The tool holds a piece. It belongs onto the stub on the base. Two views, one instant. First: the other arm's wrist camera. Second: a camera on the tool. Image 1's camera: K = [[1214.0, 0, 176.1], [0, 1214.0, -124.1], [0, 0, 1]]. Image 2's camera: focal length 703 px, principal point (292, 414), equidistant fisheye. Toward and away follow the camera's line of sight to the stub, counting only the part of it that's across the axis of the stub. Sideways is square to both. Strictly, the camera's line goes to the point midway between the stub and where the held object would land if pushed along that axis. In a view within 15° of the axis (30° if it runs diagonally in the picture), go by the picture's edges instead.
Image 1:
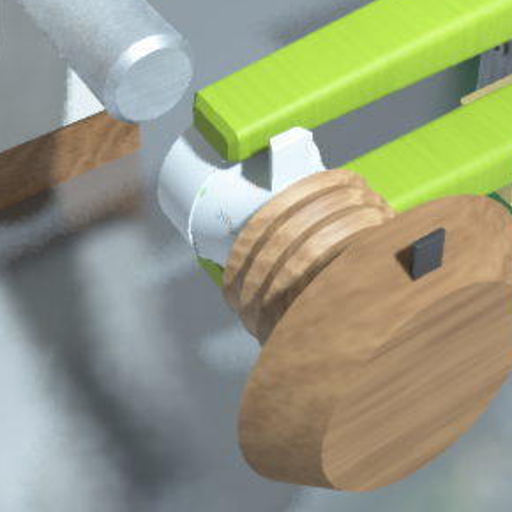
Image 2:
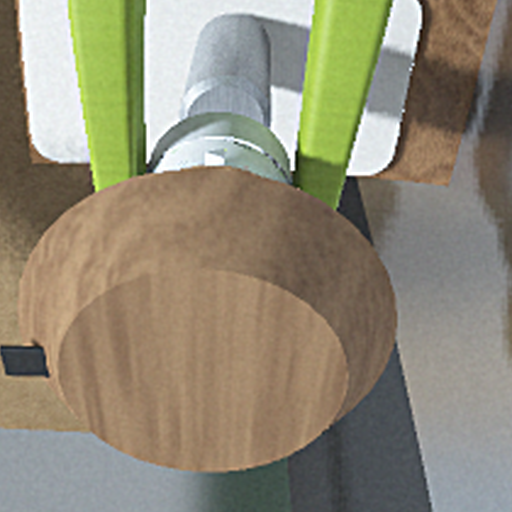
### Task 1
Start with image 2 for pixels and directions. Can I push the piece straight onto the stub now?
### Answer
Yes. It's lined up and straight, so push it straight on.
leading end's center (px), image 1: (223, 160)
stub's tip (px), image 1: (154, 84)
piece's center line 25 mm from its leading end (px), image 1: (300, 246)
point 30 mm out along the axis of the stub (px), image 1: (233, 172)
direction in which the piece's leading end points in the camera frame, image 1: [-0.51, -0.43, 0.74]
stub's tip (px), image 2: (225, 121)
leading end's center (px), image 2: (219, 175)
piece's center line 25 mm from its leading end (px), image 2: (212, 245)
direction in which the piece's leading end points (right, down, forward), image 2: [-0.04, -0.76, 0.65]
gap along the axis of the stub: 26.3 mm
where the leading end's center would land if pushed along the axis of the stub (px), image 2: (225, 121)
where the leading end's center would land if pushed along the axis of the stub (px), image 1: (154, 84)
